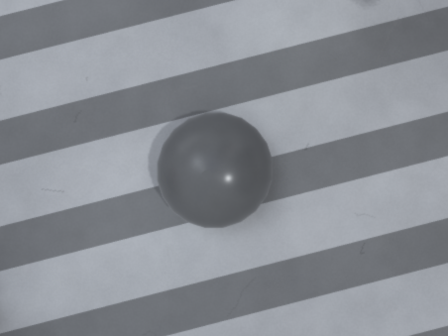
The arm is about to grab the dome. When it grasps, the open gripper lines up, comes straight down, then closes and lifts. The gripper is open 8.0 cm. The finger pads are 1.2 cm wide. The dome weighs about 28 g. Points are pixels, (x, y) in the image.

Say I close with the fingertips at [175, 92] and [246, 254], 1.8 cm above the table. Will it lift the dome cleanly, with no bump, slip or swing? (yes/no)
no
